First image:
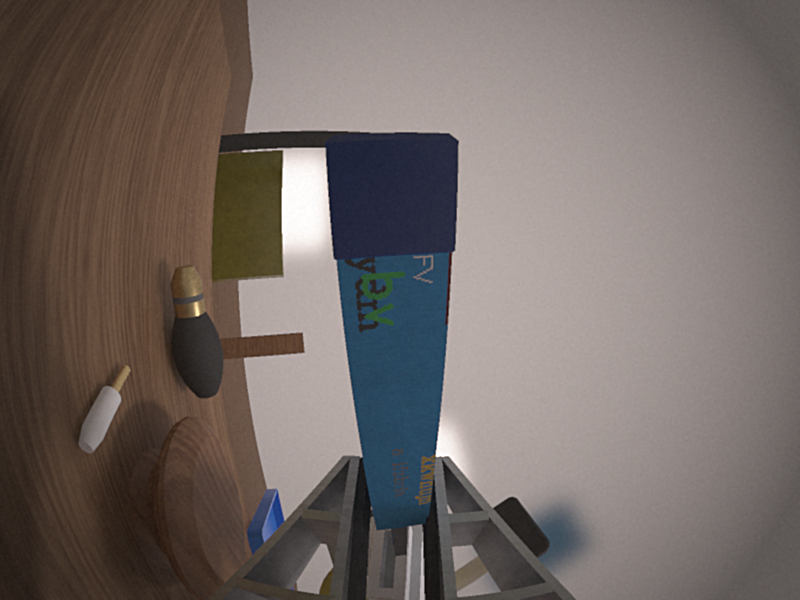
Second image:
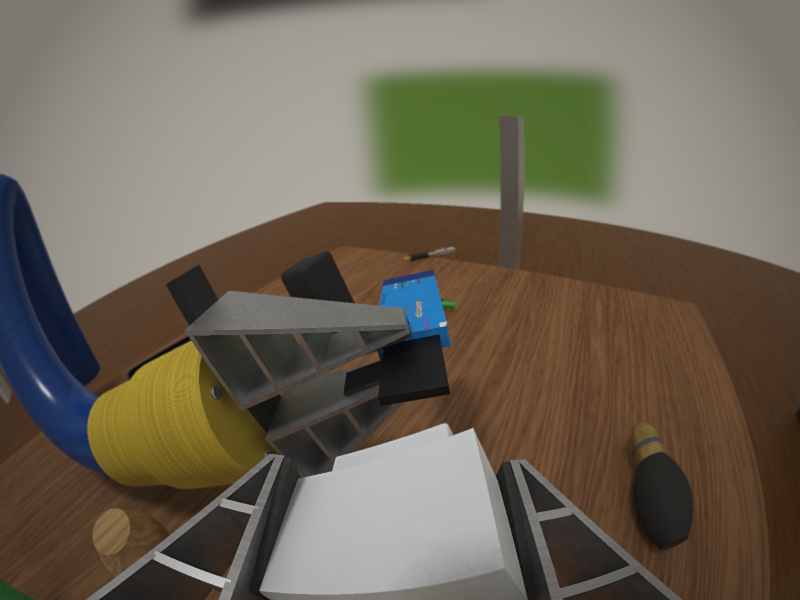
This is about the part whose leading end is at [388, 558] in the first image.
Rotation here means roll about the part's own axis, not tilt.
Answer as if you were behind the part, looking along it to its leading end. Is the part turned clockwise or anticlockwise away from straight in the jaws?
anticlockwise

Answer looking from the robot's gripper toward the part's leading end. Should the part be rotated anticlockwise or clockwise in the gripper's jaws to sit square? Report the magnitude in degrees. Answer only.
26° clockwise
